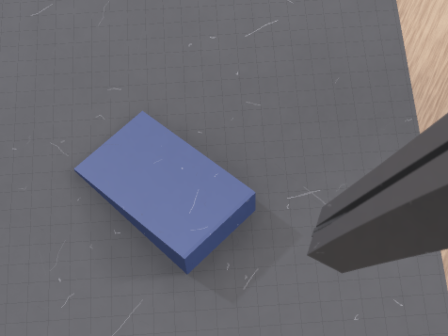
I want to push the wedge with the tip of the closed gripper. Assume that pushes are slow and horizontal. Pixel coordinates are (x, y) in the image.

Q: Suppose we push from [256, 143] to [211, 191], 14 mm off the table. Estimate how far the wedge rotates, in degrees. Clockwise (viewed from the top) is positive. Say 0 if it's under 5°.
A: 16
